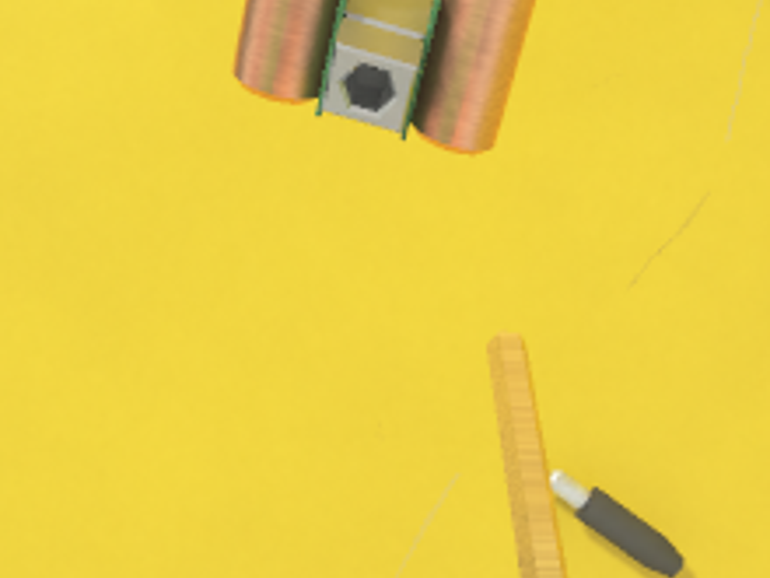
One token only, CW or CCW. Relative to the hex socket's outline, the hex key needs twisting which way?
CW

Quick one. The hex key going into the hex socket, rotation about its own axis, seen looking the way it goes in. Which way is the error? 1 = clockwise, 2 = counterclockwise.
2

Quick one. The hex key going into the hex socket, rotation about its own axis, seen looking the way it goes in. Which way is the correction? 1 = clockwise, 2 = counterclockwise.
1

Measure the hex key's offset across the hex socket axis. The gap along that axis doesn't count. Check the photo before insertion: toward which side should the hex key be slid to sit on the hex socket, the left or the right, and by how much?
The left, 20.7 mm

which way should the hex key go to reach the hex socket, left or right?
left

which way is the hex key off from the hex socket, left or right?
right

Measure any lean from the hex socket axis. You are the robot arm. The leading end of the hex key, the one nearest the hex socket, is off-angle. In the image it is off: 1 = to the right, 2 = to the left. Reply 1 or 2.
2

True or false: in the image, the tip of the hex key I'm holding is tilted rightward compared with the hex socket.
False

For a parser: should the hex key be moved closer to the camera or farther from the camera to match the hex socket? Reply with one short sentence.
It should be moved closer to the camera.
